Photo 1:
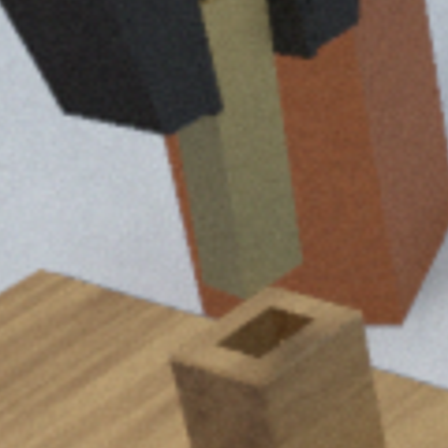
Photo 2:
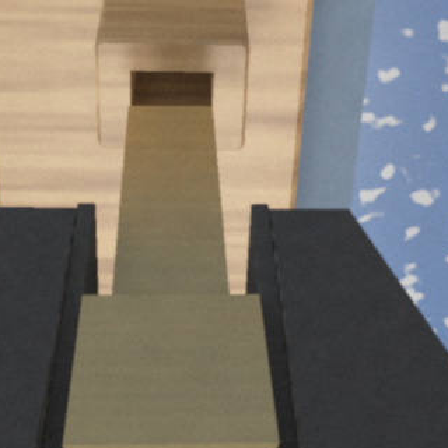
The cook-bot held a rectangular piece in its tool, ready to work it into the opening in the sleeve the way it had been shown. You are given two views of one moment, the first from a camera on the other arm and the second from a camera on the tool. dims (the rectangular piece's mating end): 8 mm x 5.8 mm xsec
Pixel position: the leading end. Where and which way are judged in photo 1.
[253, 272]
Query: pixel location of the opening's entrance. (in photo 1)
[265, 331]
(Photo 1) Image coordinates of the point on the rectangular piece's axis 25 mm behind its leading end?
[216, 40]
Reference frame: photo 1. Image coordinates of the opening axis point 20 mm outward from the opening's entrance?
[226, 149]
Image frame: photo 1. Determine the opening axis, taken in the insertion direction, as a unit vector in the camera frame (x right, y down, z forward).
[0.13, 0.85, 0.51]
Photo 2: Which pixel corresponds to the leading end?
[170, 133]
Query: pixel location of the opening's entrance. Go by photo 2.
[171, 97]
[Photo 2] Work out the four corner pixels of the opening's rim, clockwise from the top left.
[129, 70], [214, 72], [212, 124], [130, 122]
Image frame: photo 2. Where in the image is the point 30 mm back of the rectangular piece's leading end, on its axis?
[170, 338]
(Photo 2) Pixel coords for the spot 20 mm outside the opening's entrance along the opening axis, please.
[167, 219]
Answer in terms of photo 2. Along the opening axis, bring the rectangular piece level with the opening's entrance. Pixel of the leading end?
[171, 97]
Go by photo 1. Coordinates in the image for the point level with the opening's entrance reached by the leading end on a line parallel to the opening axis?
[265, 331]
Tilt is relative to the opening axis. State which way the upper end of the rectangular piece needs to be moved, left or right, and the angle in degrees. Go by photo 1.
Left, 2.6 degrees
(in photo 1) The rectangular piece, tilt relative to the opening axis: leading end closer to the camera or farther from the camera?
Farther
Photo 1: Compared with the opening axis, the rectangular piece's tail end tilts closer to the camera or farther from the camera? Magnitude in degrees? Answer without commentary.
Closer, 4.7°
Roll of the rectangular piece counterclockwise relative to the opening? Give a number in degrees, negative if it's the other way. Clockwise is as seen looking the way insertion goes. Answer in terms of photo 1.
0.0
